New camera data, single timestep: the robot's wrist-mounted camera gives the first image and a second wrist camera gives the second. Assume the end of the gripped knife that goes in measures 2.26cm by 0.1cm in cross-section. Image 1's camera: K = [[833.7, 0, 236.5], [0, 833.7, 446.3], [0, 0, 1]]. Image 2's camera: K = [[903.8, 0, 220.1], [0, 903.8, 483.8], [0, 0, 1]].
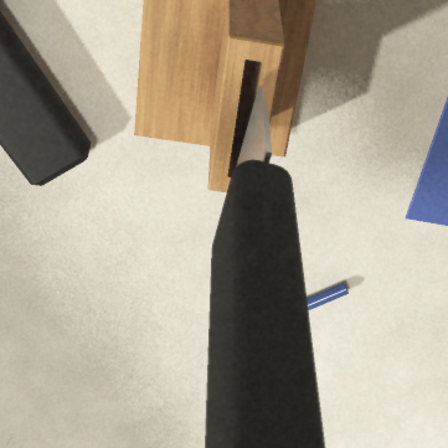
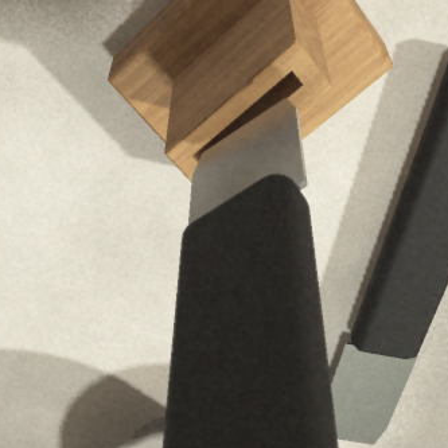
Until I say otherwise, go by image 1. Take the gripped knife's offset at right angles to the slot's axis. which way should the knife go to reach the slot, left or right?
left

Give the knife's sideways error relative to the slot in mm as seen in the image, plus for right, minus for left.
+0.7 mm

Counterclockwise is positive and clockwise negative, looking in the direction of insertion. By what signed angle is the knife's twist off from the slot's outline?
-7°
